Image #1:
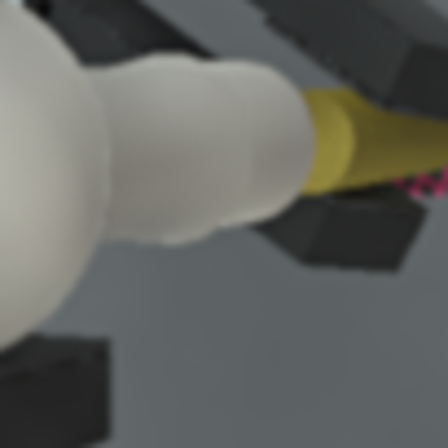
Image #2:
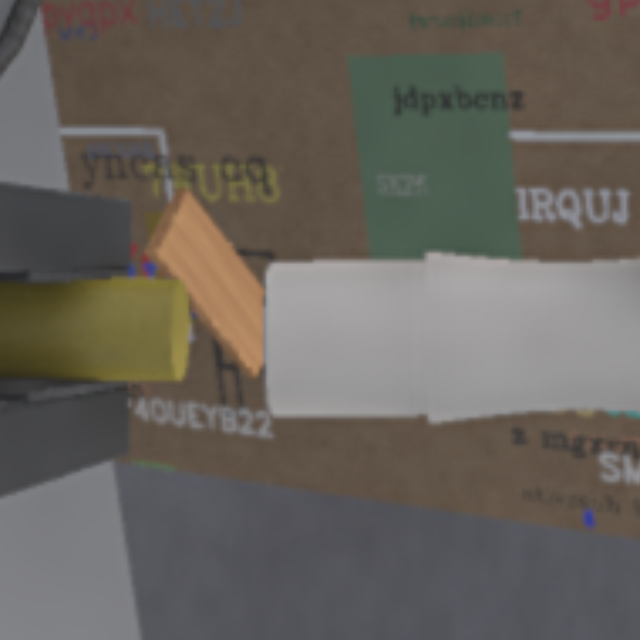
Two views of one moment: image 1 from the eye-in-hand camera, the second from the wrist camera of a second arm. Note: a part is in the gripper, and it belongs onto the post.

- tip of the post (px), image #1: (306, 141)
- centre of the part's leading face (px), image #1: (243, 141)
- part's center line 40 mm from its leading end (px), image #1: (43, 160)
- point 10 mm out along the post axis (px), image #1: (265, 146)
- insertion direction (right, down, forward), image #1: [0.38, 0.01, 0.93]
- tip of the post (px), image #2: (180, 329)
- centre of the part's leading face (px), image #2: (271, 339)
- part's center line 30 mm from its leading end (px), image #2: (555, 336)
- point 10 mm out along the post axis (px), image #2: (272, 330)
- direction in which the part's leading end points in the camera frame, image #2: [-1.00, 0.02, 0.07]
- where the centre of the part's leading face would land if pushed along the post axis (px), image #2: (176, 338)
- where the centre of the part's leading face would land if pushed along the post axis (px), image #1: (285, 136)
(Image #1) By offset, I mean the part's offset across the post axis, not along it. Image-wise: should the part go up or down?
Down
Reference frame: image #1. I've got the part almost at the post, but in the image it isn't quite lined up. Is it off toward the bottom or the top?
top
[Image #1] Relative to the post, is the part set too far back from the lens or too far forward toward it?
Too far back from the lens, 2.4 mm.
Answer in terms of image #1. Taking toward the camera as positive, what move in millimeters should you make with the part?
2.4 mm
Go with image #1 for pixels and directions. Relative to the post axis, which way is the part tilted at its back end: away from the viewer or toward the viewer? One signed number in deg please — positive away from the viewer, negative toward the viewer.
-1.1
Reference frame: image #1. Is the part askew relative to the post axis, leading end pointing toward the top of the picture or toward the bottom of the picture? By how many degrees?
down, 0.6°
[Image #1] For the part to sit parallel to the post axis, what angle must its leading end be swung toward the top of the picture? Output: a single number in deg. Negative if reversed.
0.6
